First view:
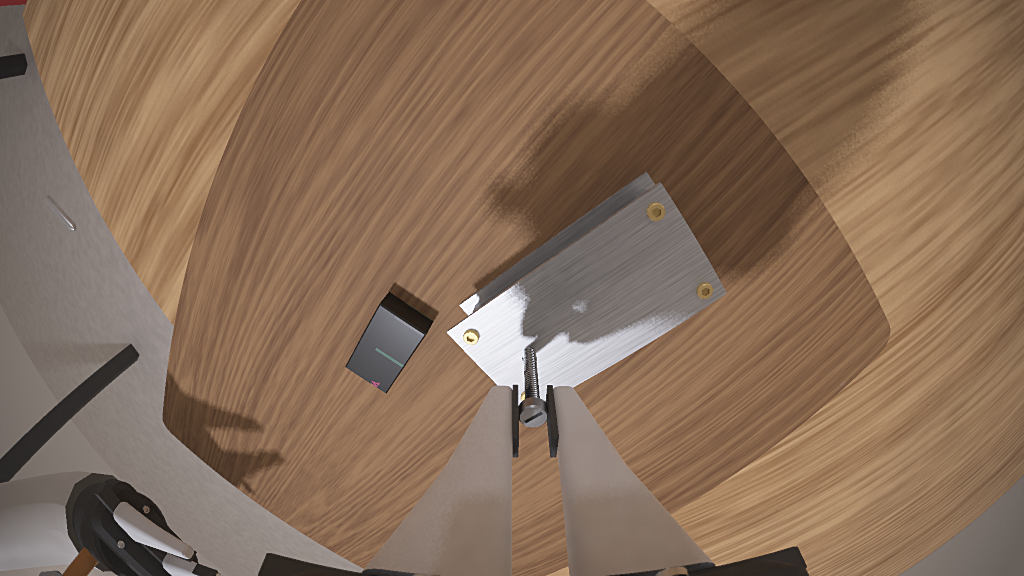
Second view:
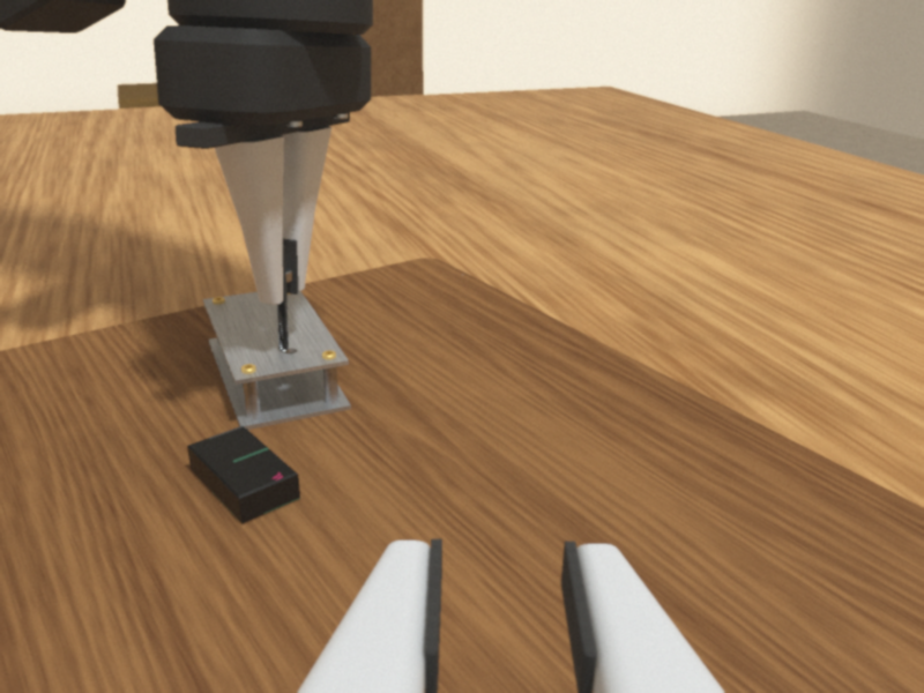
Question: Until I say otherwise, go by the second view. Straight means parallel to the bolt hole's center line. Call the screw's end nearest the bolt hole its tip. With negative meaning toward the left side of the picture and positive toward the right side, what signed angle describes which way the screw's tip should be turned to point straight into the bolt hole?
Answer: +3°
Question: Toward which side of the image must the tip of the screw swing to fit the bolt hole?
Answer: Right
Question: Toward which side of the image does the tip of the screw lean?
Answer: Left
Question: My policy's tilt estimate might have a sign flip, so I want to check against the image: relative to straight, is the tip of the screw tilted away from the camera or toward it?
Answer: The tip is tilted toward the camera.
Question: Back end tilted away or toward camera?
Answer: away
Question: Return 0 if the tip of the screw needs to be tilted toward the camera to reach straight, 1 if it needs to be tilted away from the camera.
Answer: 1
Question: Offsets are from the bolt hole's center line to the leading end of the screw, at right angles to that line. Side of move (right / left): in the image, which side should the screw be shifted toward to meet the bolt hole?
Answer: Right
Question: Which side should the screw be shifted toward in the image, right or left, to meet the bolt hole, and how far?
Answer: Right, 2.5 mm
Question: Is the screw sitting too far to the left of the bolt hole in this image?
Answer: Yes
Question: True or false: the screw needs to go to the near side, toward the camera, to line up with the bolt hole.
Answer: True
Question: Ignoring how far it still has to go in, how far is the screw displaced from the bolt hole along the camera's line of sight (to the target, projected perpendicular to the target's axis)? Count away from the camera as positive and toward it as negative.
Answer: +1.3 mm
